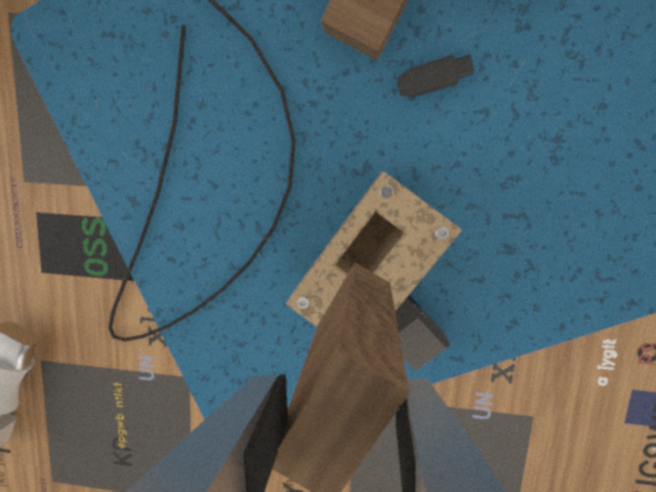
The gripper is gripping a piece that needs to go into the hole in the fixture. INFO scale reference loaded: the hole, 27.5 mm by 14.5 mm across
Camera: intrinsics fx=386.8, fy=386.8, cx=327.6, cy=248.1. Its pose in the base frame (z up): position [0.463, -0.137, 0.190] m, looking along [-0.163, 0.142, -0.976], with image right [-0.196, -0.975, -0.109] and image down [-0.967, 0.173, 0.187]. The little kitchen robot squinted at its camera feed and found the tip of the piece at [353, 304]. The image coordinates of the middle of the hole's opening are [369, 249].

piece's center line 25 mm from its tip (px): [349, 332]
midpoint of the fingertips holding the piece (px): [340, 399]
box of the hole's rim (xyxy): [334, 211, 404, 286]
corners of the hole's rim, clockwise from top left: [375, 211], [404, 233], [363, 286], [334, 265]
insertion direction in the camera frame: [0.11, -0.19, 0.98]
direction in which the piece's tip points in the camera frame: [0.11, -0.19, 0.98]

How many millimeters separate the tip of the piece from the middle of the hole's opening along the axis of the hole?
Hard to tell when looking along the axis: about 18 to 34 mm. A side view would help.
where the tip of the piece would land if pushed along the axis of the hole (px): [355, 286]
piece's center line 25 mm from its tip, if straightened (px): [349, 332]

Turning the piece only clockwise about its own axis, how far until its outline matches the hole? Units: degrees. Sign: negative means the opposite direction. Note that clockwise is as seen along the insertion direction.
7

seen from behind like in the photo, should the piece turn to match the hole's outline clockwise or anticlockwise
clockwise

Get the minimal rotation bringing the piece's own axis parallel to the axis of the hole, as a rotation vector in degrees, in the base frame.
[0, 0, 0]

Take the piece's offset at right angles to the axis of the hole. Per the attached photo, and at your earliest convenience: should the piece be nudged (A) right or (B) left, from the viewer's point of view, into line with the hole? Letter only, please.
A

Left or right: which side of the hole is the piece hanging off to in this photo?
left

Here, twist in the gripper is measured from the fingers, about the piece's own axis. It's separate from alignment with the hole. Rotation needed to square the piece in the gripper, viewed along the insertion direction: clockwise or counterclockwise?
Counterclockwise

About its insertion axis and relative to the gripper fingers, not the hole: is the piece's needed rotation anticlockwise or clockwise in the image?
anticlockwise

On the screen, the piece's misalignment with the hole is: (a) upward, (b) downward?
(b) downward

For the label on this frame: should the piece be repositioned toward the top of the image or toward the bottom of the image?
Top

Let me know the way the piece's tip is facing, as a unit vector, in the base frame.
[0.00, 0.00, -1.00]

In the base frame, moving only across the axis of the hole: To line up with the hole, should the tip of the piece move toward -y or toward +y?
-y

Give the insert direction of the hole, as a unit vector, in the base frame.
[0.00, 0.00, -1.00]
